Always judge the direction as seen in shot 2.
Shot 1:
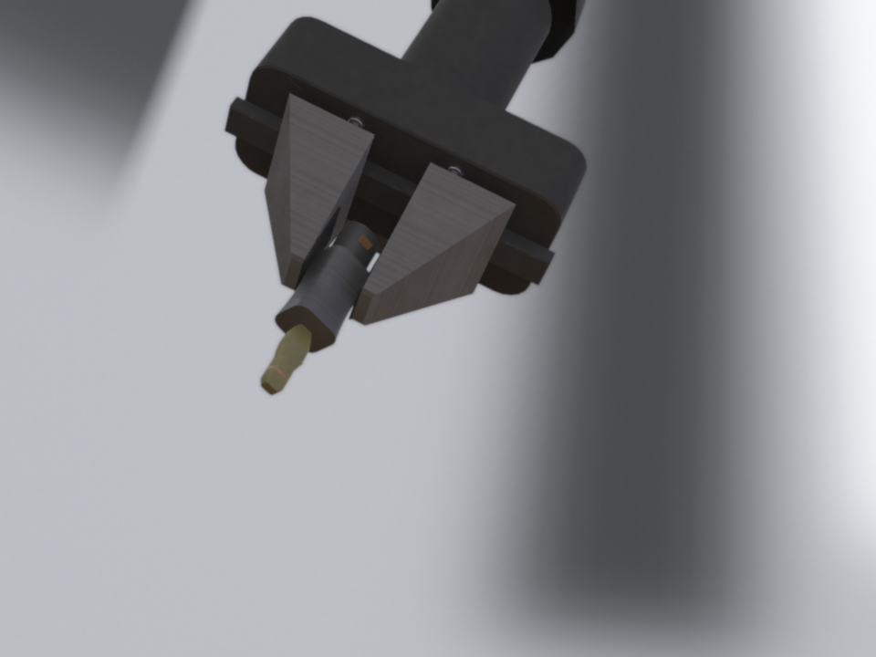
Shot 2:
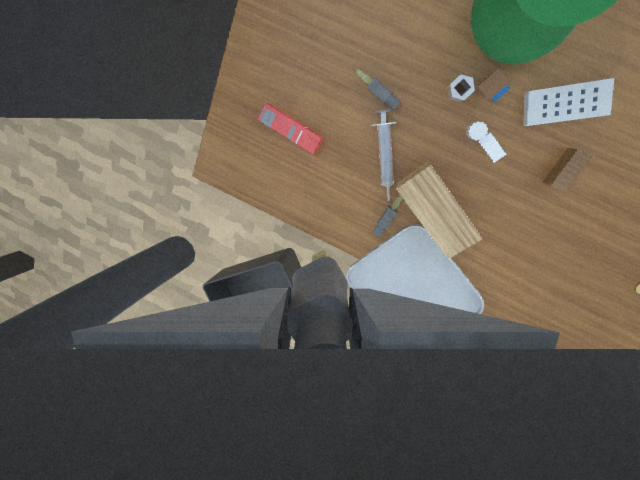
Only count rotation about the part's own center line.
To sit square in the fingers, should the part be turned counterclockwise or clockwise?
Clockwise
